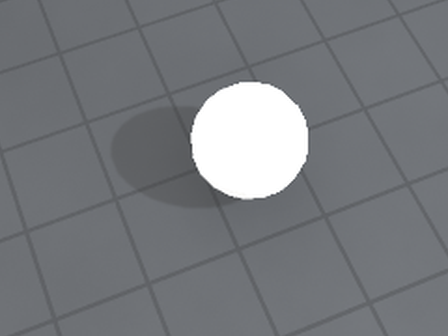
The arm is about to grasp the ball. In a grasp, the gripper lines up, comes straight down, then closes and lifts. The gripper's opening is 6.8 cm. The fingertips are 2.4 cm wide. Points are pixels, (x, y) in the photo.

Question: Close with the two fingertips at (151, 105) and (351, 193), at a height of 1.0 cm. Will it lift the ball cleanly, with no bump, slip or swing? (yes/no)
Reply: yes
